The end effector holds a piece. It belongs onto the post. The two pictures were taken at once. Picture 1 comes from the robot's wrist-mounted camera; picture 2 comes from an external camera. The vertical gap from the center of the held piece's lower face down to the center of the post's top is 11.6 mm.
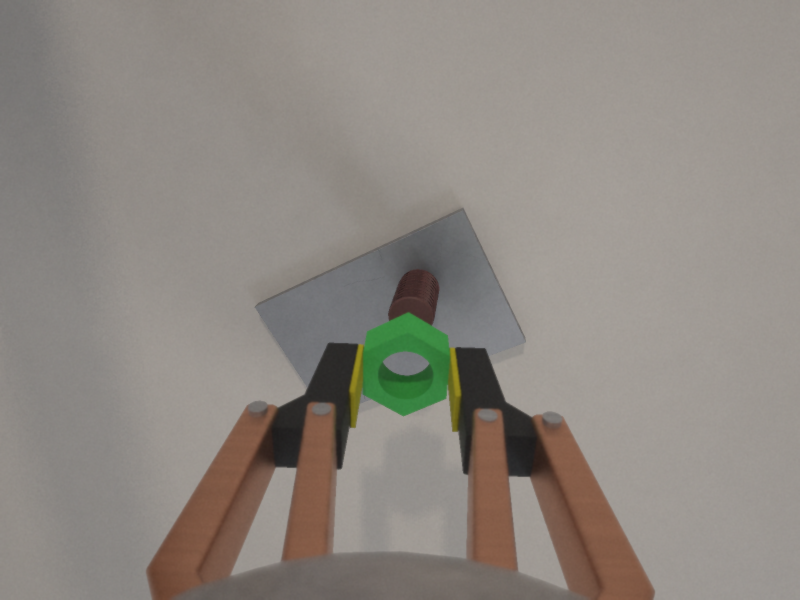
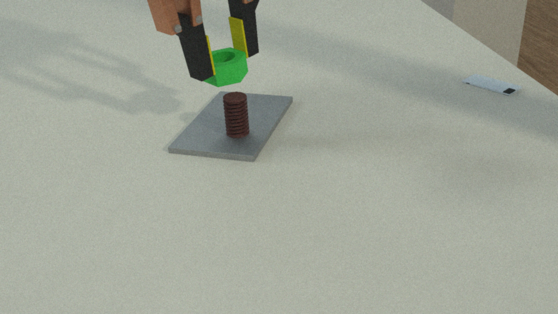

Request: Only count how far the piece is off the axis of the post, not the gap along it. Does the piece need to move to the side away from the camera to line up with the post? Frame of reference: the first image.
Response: No
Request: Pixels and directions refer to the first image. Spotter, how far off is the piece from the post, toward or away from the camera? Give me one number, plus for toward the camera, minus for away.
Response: -6.7 mm
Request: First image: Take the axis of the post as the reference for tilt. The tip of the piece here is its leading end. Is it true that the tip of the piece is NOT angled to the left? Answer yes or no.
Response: no
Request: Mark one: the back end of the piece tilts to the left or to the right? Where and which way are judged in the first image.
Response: right
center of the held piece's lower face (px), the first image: (406, 353)
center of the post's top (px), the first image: (410, 318)
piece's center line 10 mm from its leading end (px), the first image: (405, 369)
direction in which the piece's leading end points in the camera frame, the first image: [0.03, -0.41, 0.91]
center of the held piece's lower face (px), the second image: (225, 76)
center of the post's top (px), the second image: (234, 96)
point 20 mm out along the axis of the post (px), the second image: (232, 66)
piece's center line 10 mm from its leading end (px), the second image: (223, 62)
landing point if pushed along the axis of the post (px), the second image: (227, 93)
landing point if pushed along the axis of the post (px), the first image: (410, 336)
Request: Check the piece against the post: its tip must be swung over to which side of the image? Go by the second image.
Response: Left
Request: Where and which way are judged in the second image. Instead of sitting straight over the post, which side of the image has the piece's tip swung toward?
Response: Right
